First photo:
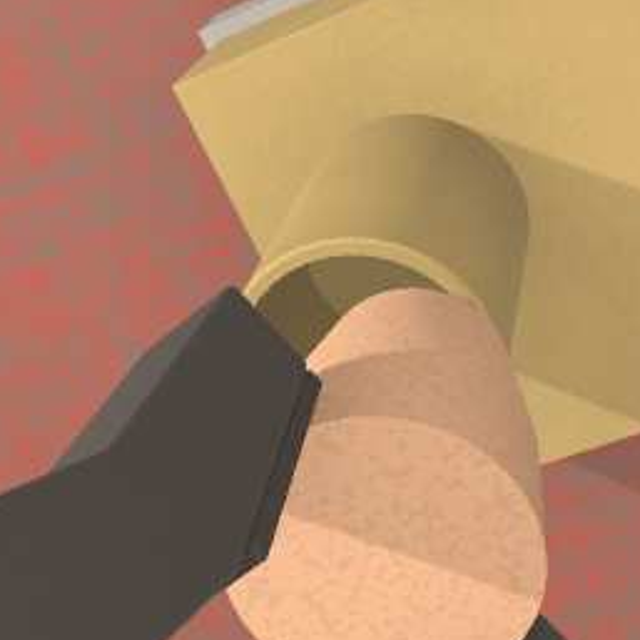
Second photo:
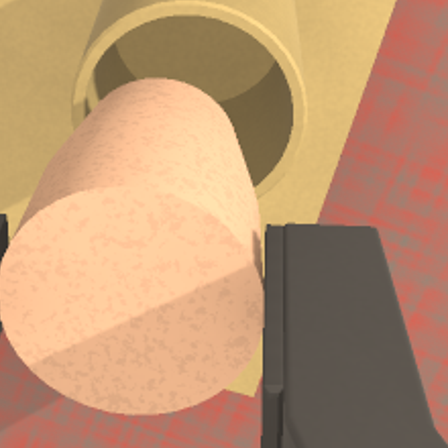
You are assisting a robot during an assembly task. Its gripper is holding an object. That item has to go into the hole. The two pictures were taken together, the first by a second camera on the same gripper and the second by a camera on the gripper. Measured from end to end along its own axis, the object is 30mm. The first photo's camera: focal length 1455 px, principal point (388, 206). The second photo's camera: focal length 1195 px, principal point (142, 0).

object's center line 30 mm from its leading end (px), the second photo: (129, 304)
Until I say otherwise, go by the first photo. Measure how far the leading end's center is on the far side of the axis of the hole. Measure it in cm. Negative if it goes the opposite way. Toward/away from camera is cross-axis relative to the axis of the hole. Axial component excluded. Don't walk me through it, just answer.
-0.17
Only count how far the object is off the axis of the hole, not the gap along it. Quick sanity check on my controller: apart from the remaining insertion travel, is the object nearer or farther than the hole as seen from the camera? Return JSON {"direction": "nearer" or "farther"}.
{"direction": "nearer"}
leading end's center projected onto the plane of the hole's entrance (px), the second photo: (160, 146)
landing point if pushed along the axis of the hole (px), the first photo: (417, 371)
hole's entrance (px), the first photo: (362, 370)
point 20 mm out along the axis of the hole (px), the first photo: (320, 485)
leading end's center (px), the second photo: (159, 148)
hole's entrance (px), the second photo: (188, 113)
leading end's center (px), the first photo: (416, 374)
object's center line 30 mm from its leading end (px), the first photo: (381, 562)
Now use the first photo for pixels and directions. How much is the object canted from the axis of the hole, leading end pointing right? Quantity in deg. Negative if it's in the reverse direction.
-2
